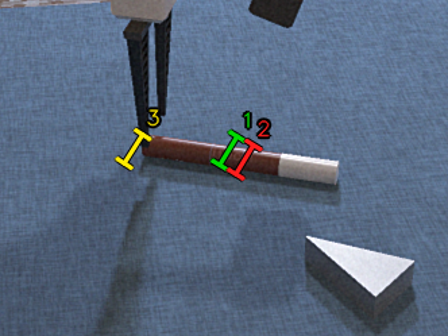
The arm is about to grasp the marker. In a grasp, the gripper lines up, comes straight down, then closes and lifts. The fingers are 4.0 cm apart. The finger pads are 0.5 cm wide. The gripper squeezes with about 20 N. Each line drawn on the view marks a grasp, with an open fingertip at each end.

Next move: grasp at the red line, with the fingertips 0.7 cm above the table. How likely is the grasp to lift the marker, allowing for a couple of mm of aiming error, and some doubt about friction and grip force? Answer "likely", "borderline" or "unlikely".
likely
